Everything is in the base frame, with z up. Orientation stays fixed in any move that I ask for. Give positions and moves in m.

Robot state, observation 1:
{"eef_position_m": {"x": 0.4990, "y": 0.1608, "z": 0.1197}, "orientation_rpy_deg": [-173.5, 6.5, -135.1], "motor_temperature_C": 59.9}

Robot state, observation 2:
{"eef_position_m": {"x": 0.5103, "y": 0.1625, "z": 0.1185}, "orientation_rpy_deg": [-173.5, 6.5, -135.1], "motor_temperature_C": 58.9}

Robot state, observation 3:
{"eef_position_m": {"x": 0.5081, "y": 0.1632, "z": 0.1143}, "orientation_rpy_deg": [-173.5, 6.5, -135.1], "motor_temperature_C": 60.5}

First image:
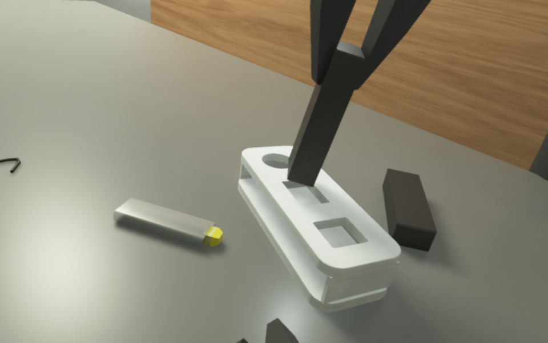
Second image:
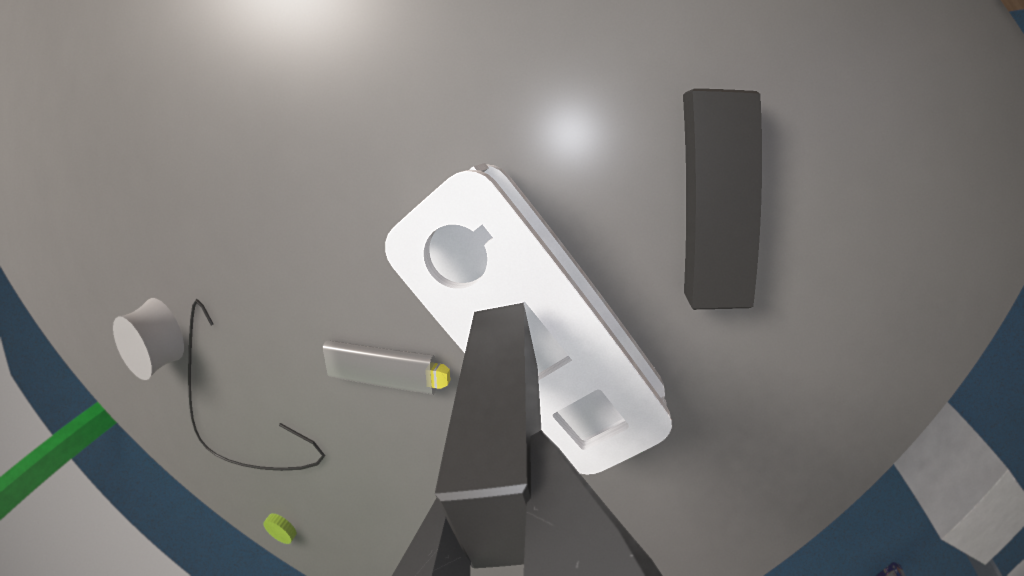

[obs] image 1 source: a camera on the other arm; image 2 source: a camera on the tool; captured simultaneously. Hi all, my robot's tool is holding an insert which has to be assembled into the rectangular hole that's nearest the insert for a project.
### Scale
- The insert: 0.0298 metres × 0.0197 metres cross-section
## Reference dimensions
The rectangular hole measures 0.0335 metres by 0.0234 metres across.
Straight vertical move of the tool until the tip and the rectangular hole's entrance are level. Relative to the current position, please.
{"x": 0.0000, "y": 0.0000, "z": -0.0095}
